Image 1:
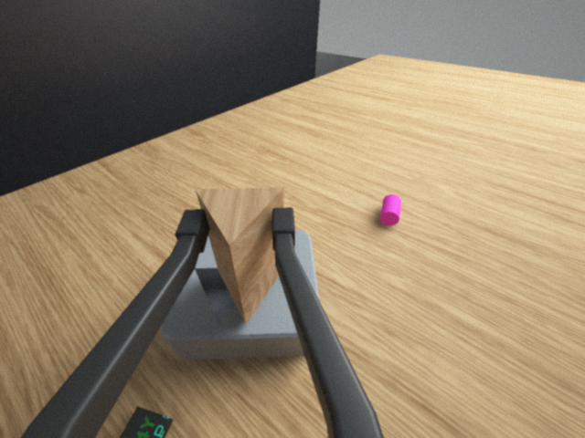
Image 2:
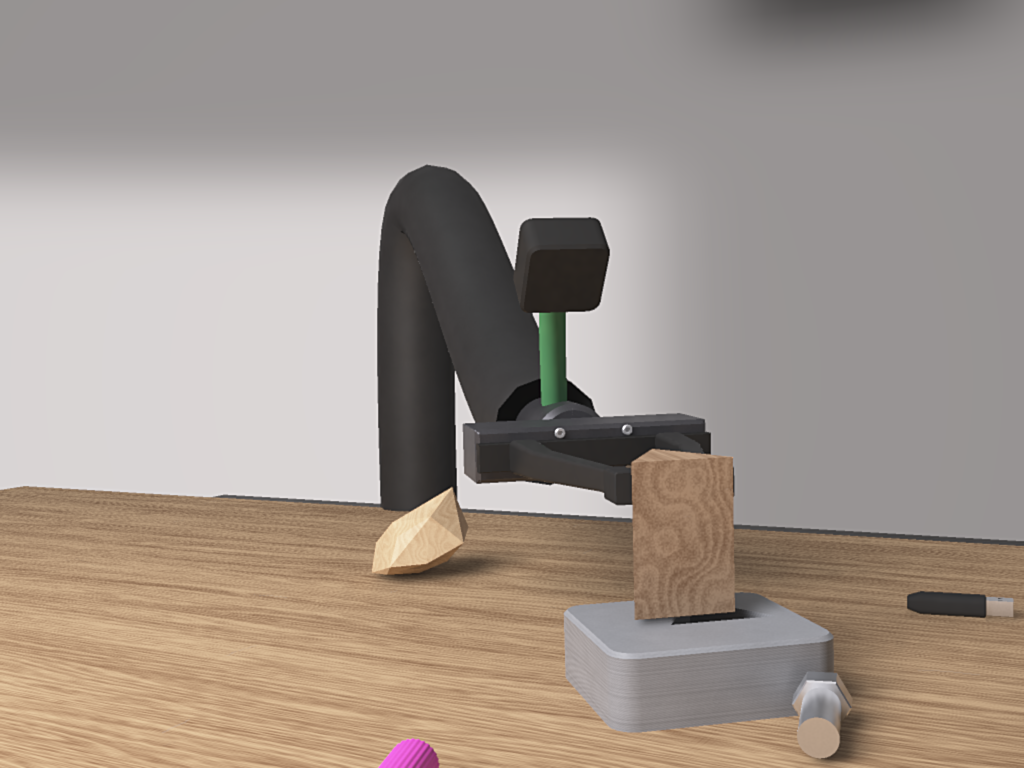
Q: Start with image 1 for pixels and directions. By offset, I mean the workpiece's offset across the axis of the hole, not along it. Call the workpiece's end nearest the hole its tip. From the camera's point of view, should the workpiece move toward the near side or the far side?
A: Toward the far side.

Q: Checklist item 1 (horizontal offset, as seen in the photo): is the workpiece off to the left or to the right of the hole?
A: Right

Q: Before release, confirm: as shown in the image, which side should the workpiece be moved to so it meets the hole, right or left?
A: Left

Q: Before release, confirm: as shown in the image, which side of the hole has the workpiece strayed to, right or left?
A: Right
